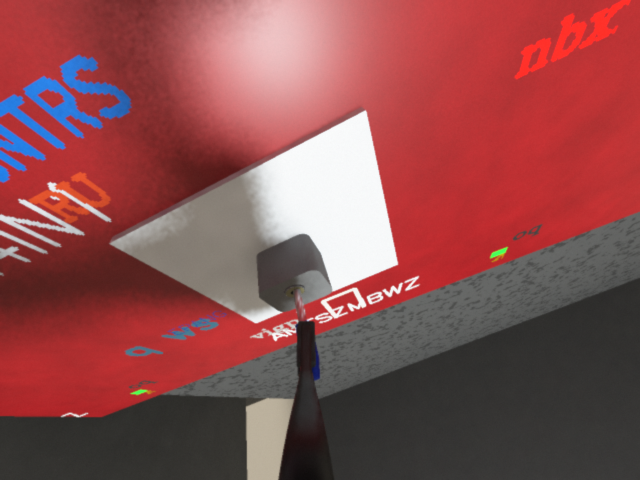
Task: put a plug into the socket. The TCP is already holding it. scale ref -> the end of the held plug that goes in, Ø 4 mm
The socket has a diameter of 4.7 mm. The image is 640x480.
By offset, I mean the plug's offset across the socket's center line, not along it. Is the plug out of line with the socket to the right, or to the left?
right
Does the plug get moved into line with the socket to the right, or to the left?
left
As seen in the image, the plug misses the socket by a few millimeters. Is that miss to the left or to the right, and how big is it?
To the right, 0.9 mm
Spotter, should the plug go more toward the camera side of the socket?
No
